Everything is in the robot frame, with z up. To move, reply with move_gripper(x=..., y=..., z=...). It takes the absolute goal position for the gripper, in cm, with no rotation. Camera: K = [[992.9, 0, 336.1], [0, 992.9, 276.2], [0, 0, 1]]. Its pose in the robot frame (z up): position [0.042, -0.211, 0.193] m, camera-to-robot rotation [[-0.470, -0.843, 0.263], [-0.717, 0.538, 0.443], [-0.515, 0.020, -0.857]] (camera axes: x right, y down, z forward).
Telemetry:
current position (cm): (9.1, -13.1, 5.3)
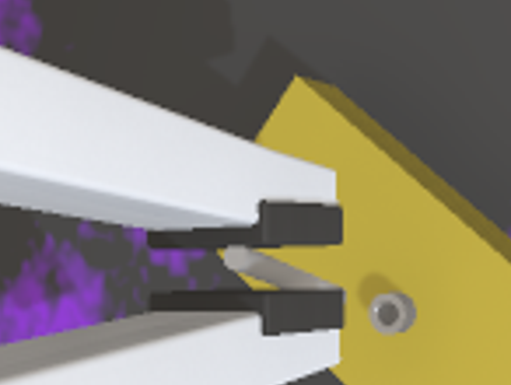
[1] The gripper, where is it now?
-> (9.1, -13.1, 5.3)
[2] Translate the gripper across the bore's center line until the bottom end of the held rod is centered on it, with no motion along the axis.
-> move_gripper(x=8.6, y=-13.1, z=5.3)
